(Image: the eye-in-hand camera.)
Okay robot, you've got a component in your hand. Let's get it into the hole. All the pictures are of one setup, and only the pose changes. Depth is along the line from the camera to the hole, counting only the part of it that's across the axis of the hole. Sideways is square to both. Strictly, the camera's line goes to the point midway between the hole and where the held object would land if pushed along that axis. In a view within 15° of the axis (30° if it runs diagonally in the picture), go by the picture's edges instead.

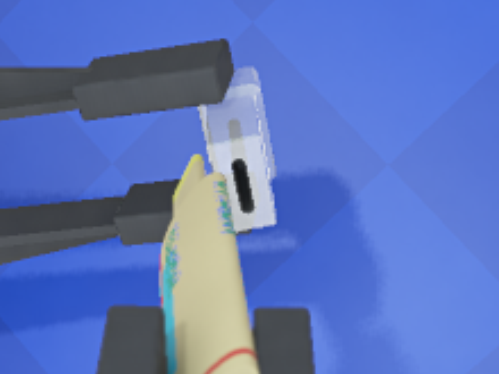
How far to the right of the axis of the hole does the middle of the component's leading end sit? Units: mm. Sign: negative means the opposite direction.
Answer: -10

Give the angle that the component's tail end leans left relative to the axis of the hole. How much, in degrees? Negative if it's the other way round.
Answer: -2

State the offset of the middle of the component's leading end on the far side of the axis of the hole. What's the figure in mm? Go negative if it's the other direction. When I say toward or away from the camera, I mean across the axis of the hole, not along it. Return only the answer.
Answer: -3
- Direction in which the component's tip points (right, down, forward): [-0.09, -0.62, 0.78]

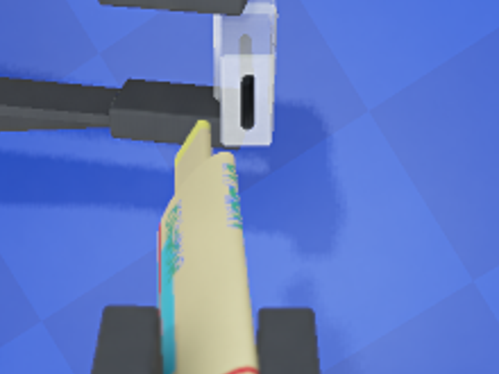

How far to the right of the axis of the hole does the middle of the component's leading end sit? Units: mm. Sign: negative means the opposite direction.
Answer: -11

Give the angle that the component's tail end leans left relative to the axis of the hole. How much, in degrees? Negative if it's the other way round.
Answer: -3

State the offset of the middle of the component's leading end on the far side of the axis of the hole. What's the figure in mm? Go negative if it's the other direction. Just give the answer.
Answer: 0
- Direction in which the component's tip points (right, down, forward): [-0.07, -0.72, 0.69]

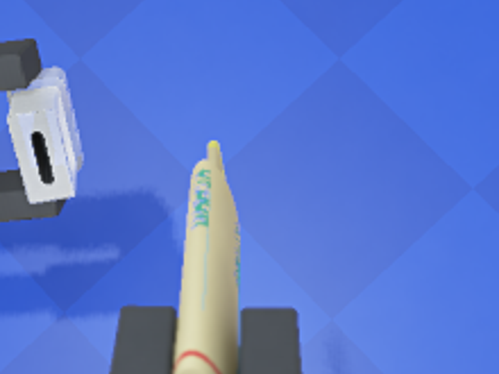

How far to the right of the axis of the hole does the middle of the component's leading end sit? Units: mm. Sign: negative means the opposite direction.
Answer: 34

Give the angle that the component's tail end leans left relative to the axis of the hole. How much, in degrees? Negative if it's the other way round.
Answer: 10

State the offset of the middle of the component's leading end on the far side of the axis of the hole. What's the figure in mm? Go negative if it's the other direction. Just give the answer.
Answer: -3
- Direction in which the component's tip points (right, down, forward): [0.00, -0.66, 0.75]

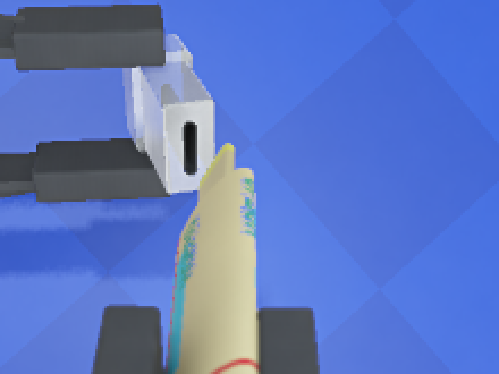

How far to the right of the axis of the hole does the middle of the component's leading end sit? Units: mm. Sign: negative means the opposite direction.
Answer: 3

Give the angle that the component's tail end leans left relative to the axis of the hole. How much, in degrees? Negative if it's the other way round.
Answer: 16

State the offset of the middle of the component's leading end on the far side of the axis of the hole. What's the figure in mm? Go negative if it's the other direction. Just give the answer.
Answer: -1
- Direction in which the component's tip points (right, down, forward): [0.00, -0.66, 0.75]

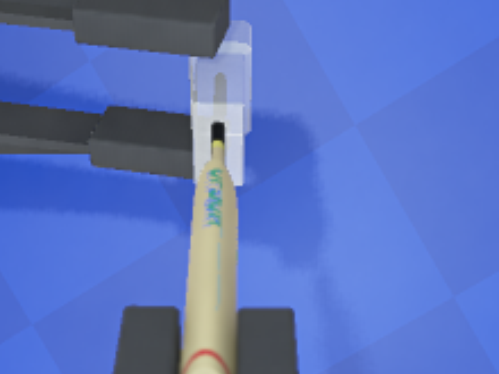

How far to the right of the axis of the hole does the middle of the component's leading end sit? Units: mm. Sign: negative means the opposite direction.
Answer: 0

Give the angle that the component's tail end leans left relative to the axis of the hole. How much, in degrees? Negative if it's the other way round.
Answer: 0

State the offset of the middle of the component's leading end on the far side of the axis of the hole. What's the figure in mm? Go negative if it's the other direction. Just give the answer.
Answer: -5
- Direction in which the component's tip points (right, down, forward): [0.00, -0.66, 0.75]

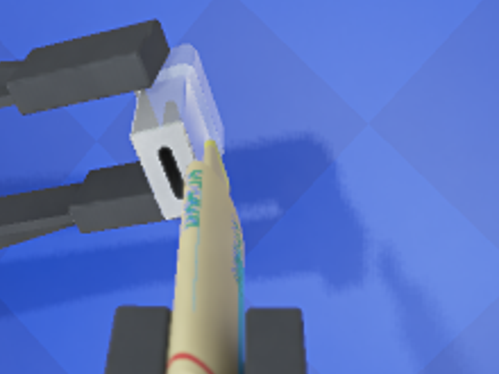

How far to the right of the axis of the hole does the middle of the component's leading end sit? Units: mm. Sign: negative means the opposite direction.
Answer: 8

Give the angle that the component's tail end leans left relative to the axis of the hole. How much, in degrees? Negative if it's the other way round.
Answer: 0

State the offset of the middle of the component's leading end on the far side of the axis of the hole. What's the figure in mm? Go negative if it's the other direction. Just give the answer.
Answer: -3
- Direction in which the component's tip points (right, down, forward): [0.00, -0.66, 0.75]
